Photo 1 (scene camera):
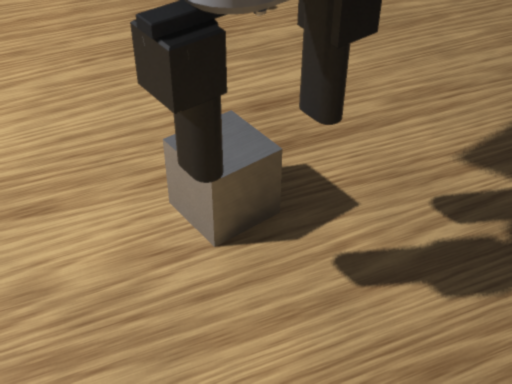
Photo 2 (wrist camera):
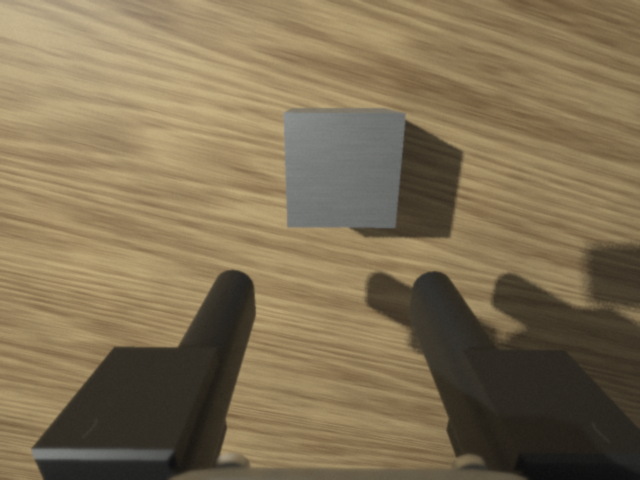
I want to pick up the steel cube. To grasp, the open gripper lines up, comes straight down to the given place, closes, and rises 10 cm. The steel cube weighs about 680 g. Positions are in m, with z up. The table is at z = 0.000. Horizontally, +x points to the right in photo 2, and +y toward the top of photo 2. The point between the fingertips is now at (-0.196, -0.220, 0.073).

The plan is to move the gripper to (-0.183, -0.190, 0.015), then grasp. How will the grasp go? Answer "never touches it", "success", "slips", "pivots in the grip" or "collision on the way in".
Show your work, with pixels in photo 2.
Open fingertips: (300, 180) and (416, 181)
Their height above the table: 0.015 m
Way in: a finger hits the steel cube at (287, 223).
Answer: collision on the way in

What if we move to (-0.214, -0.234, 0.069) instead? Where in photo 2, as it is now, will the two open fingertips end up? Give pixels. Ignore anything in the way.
(211, 326) and (357, 327)

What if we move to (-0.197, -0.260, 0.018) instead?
(276, 308) and (378, 309)
